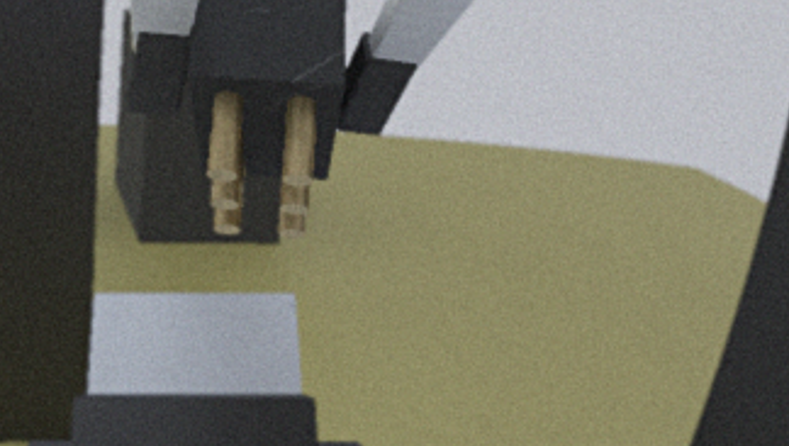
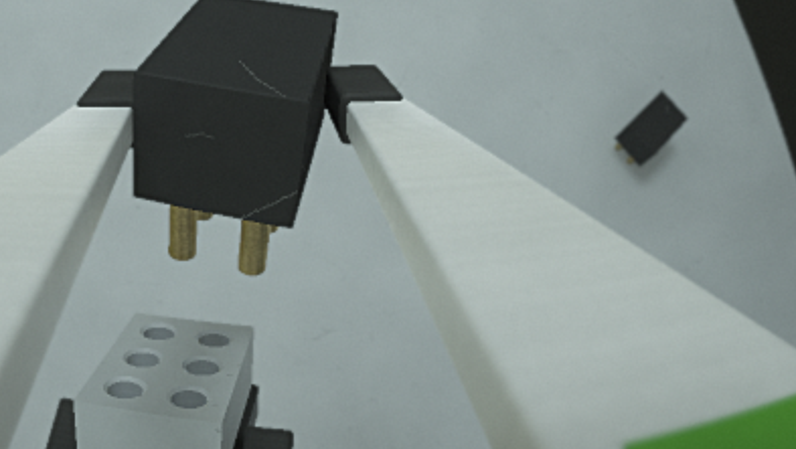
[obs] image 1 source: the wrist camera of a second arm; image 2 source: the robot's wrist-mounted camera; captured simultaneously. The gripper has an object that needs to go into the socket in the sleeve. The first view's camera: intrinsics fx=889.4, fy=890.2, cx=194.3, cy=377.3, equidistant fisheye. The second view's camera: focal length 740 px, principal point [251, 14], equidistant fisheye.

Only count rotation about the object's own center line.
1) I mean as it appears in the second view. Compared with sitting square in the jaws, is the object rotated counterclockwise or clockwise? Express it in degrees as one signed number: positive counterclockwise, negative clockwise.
-13.7
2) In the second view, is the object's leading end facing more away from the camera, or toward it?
Away
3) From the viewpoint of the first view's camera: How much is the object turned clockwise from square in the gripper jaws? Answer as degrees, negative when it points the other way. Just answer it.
-13.7
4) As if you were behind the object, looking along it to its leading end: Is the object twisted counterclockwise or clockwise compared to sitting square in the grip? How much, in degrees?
13.7 degrees clockwise
